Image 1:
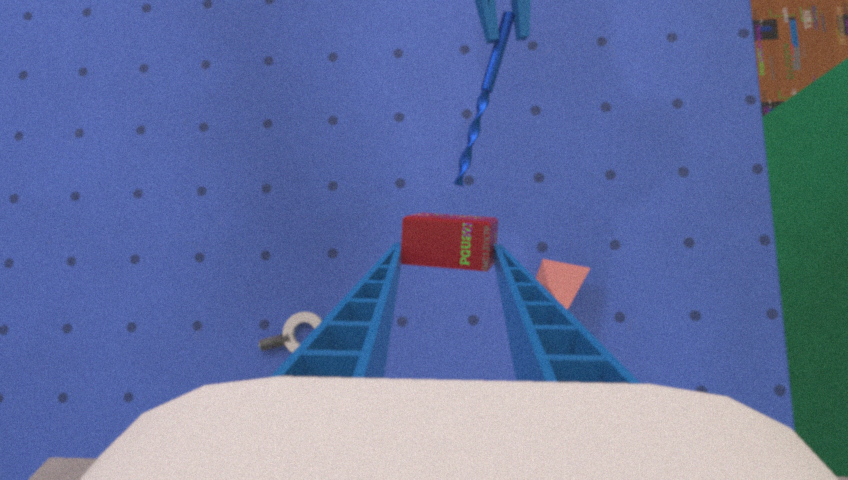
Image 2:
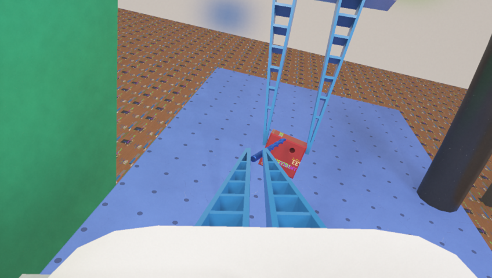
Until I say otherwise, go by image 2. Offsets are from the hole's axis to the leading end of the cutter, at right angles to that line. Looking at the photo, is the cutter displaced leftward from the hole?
Yes

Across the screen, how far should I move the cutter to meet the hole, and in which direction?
5 mm to the right

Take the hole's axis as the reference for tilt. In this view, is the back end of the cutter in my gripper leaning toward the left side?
Yes

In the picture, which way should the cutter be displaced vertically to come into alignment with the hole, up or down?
Down

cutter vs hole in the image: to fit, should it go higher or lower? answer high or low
low
